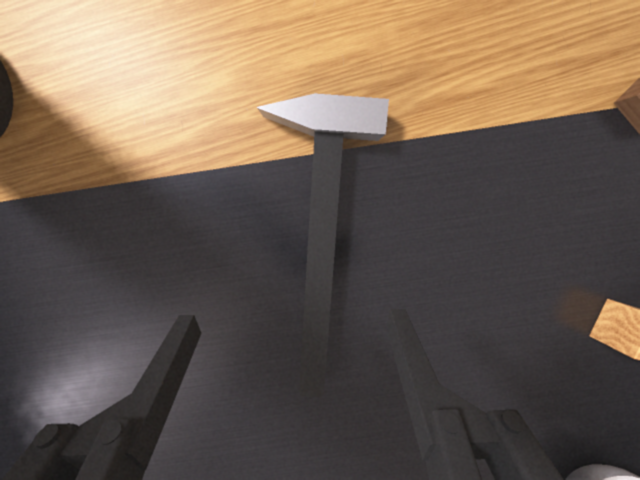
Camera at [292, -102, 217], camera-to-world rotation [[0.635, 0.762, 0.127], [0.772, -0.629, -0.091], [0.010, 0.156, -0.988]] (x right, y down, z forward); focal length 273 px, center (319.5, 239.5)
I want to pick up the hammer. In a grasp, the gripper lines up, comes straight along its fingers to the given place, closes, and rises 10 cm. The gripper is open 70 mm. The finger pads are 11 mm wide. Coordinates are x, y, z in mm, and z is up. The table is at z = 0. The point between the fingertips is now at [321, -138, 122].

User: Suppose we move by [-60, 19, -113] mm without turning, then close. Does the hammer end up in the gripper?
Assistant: No.
